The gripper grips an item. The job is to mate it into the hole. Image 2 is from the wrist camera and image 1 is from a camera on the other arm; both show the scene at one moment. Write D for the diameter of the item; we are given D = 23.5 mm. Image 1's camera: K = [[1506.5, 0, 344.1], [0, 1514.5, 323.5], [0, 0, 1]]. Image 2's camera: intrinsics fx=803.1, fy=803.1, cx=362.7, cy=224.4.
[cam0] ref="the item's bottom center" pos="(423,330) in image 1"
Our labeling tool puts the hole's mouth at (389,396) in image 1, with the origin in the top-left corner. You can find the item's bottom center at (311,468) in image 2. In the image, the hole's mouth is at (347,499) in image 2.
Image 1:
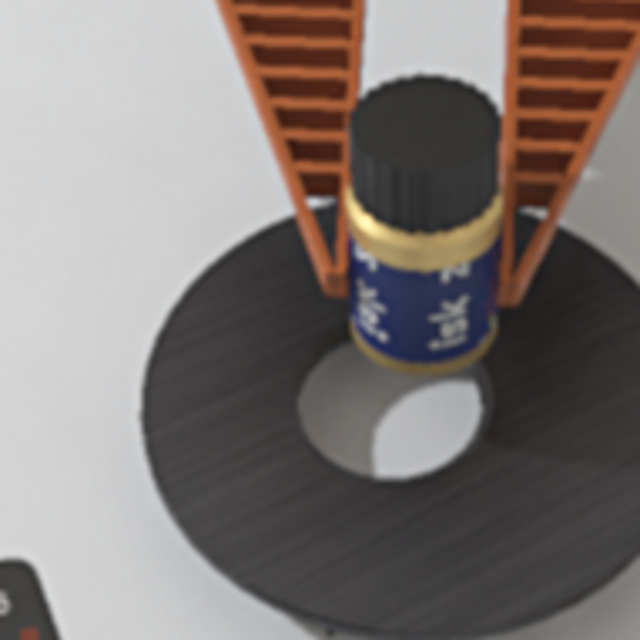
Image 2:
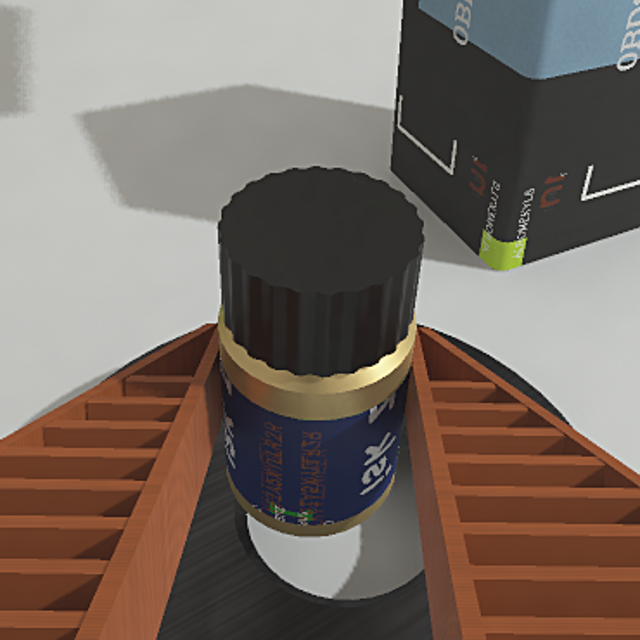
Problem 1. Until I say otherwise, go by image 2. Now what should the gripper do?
Tilt the item's tail end 2.6 degrees away from the camera, pivoting on its bottom. Shift the item 5.4 mm right and 4.3 mm away from the camera. Then guide it straight in.
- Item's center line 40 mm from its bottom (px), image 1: (424,142)
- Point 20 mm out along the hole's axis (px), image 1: (390,319)
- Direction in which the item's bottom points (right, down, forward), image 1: [0.04, 0.68, 0.73]
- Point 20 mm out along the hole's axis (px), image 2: (351,411)
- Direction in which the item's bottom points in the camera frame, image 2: [-0.07, 0.79, 0.61]
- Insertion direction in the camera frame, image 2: [-0.05, 0.82, 0.58]
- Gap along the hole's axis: 12.6 mm
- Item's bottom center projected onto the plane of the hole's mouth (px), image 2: (310,522)
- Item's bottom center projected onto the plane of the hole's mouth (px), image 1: (422,377)
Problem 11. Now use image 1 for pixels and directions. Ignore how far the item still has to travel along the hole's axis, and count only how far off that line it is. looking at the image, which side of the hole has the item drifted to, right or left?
right
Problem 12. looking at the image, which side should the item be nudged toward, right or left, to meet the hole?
left
